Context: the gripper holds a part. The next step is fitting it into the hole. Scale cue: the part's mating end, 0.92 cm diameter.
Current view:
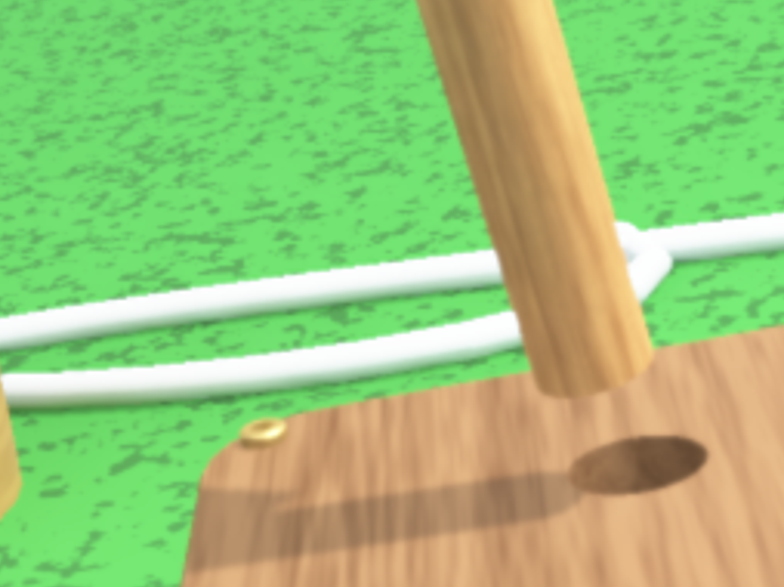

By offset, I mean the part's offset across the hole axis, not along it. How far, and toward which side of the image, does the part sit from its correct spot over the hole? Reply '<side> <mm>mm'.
left 2.0mm
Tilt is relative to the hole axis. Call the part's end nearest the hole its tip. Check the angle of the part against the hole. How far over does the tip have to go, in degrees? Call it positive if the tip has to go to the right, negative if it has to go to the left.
-6°
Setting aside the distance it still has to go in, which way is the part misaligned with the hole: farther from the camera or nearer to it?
Nearer
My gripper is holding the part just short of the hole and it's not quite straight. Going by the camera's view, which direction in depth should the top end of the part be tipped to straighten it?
Away from the camera
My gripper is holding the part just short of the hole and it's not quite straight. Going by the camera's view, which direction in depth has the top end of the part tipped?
Toward the camera
